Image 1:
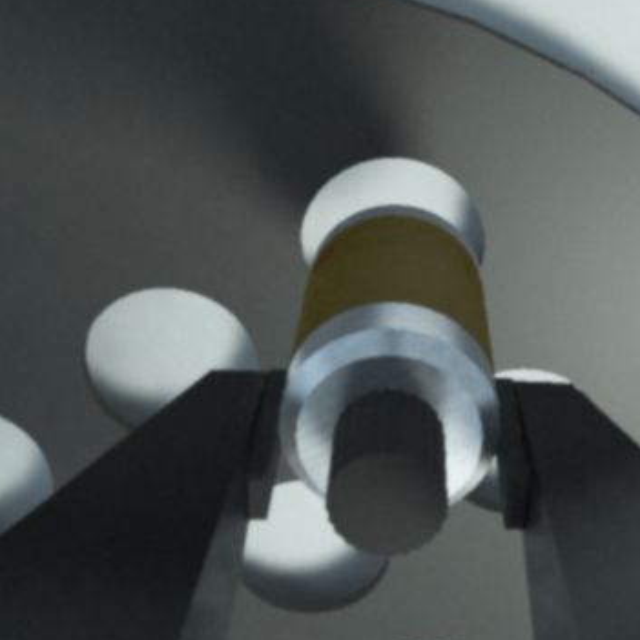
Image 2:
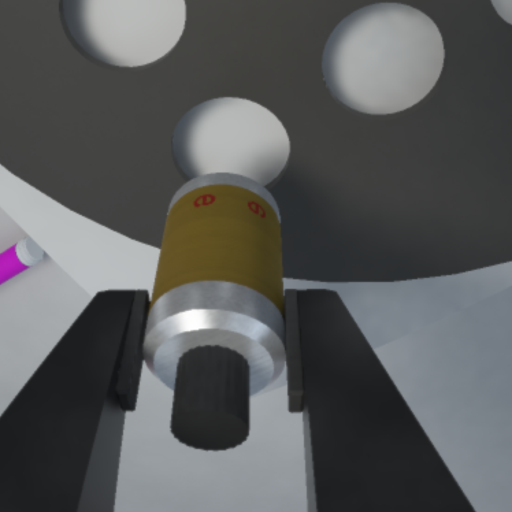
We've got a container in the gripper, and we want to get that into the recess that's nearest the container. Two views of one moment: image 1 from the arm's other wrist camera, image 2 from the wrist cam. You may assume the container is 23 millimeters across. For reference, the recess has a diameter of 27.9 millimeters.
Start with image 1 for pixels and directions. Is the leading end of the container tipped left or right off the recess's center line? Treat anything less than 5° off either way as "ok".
ok
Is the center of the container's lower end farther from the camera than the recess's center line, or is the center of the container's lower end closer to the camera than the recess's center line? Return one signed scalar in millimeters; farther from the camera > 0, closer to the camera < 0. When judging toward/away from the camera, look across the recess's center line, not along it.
-3
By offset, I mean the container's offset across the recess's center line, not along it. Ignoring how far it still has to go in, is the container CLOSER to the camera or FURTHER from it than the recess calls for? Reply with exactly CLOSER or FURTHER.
CLOSER
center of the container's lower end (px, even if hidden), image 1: [395, 279]
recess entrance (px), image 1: [392, 246]
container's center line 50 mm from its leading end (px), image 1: [387, 488]
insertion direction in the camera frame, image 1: [-0.01, -0.41, 0.91]
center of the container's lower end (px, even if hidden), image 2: [224, 213]
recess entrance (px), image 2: [230, 151]
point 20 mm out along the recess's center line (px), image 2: [224, 201]
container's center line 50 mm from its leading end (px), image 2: [210, 415]
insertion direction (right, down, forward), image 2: [0.00, -0.52, 0.85]
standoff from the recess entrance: 20 mm
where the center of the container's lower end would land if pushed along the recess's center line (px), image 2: [229, 163]
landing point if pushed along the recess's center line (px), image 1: [394, 226]
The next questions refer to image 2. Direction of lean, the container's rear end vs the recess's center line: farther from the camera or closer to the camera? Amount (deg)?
0°
